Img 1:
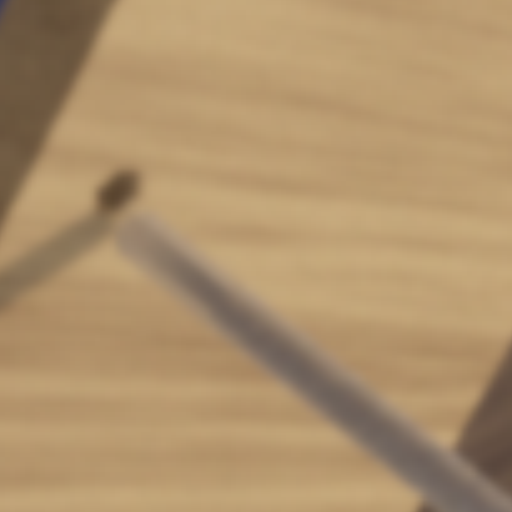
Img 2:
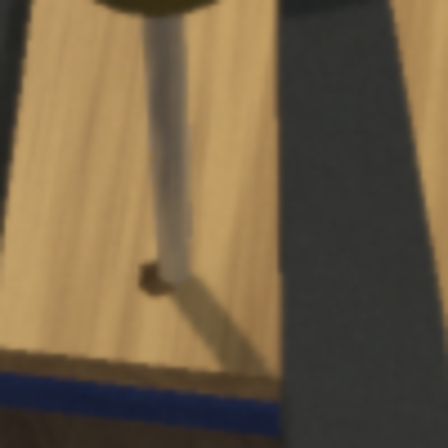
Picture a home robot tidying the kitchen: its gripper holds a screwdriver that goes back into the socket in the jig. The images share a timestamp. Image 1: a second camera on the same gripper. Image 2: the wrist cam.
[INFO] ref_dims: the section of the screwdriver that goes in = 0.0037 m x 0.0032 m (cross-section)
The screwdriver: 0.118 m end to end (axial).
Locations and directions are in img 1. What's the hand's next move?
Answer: Twist the screwdriver 7 degrees clockwise, as seen from its rear end. Shift the screwdriver 1.4 mm toward the top of the picture and 1.2 mm toward the viewer. Then guide it straight in.
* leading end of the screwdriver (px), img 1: [132, 229]
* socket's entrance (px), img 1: [119, 194]
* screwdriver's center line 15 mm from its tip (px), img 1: [282, 350]
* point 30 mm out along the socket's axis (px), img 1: [424, 440]
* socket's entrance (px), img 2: [157, 278]
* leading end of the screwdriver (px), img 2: [175, 268]
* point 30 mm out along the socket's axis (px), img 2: [150, 166]
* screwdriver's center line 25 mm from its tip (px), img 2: [170, 175]
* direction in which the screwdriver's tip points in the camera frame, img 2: [-0.07, 0.54, 0.84]
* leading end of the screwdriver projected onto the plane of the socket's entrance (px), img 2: [175, 274]
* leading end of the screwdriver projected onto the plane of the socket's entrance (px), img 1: [114, 215]
